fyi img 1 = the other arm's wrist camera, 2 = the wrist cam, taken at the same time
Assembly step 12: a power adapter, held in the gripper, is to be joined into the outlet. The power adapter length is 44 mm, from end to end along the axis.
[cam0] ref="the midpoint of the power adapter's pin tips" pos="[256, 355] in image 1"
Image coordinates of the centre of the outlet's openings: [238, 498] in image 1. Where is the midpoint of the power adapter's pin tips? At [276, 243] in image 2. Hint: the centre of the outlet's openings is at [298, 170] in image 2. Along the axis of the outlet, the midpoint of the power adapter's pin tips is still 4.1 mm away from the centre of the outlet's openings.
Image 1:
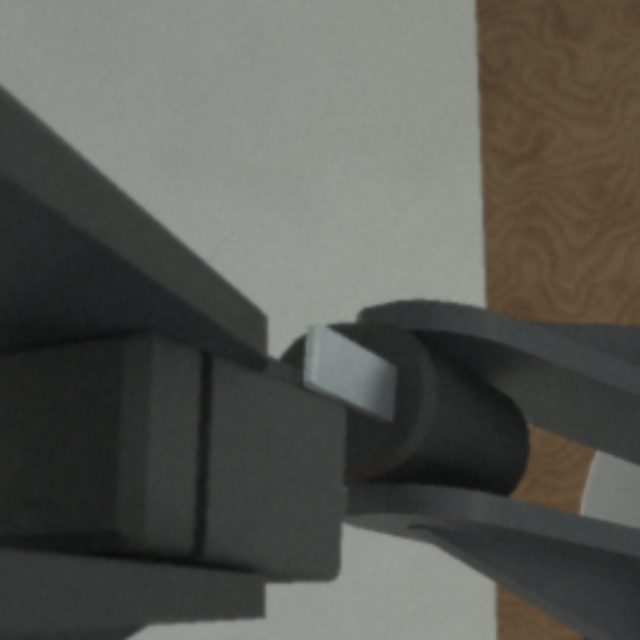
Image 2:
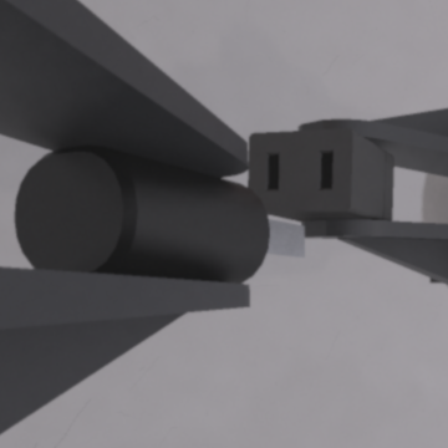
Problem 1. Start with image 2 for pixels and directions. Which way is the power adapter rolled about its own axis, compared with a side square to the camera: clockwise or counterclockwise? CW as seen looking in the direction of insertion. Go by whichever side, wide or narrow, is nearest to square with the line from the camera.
Counterclockwise
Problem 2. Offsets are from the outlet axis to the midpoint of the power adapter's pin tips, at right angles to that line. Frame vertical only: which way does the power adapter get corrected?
Toward the top
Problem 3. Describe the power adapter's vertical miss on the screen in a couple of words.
Too far down
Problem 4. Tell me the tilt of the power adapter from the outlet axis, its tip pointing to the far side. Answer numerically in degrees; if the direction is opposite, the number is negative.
-4
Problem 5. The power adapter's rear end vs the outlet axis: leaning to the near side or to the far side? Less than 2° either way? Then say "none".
Far side
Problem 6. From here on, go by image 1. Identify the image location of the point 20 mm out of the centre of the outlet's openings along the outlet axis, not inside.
[364, 529]
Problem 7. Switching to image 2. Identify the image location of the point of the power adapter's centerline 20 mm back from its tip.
[203, 233]
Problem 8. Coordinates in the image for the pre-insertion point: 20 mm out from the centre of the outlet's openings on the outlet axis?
[238, 147]
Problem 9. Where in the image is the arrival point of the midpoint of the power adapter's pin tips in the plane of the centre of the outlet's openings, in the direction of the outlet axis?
[287, 244]
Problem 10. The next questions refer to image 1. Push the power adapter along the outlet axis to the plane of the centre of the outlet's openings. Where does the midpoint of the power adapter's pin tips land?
[226, 343]
